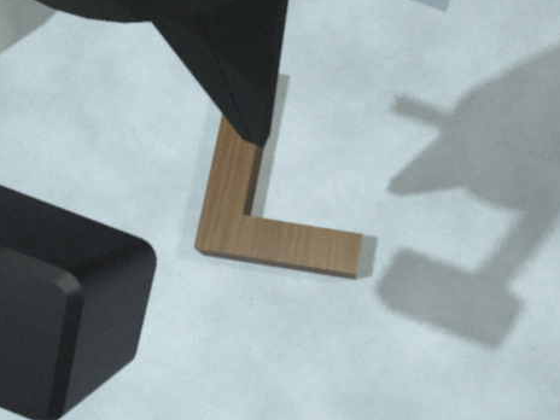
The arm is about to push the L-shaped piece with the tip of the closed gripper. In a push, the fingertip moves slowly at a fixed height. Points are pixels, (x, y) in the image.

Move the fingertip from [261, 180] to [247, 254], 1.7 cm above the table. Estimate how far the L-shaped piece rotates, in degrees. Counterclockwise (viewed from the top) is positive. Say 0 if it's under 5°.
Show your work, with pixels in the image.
In the image, it goes mostly down.
The center of mass is at [260, 193]. Projected to the push's height, it's at [259, 189].
The push's line passes through the center of mass.
Pushing down, through the center of mass, slides it with almost no turn.
Answer: 0
